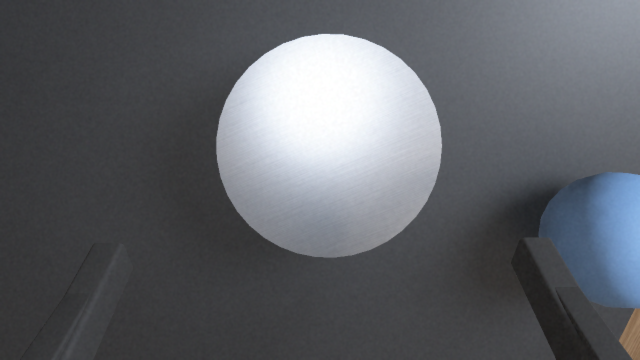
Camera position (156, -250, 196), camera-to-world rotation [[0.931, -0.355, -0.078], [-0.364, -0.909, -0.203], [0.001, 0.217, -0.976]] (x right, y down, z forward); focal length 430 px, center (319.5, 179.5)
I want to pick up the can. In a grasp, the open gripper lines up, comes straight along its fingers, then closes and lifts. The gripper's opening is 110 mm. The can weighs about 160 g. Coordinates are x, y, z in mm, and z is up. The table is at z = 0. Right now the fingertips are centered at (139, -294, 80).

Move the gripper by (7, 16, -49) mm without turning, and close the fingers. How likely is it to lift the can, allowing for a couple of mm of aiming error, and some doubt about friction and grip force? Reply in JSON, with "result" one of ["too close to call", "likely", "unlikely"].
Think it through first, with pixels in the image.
Open fingertips: (180, 164) and (463, 160)
Their height above the table: 31 mm
Way in: clear.
The fingers overlap it by 6 mm from their tips.
Width at the pads: 84 mm
Once gripped, the pads press on it head-on.
Weight: about 160 g
Center of mass: (328, 145)
The pads can hold that.
Answer: {"result": "likely"}
